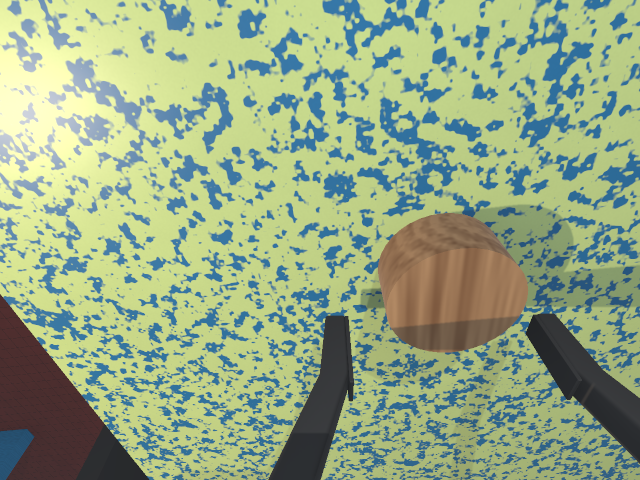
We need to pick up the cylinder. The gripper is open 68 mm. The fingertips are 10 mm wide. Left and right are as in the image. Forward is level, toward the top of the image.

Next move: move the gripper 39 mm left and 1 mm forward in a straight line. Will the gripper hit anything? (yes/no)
yes
